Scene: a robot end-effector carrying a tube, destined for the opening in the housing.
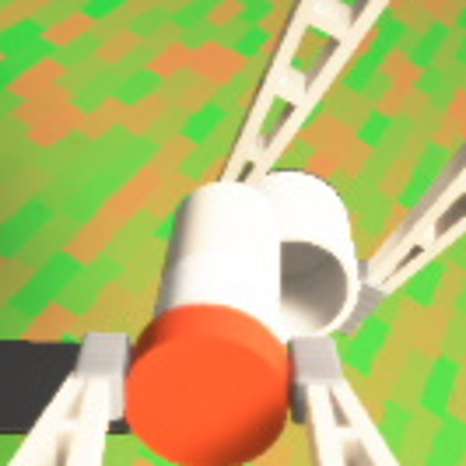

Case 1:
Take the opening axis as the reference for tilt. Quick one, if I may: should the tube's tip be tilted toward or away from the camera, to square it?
Toward
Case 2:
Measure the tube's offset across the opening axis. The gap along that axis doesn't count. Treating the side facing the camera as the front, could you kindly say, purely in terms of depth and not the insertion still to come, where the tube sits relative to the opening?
In front of it
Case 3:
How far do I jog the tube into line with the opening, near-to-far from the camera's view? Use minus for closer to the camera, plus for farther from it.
+19.0 mm
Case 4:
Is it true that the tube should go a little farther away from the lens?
Yes
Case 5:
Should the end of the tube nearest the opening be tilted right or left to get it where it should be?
left
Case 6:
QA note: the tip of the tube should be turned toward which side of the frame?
Left
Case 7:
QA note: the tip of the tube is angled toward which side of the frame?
Right
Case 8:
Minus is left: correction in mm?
11.6 mm
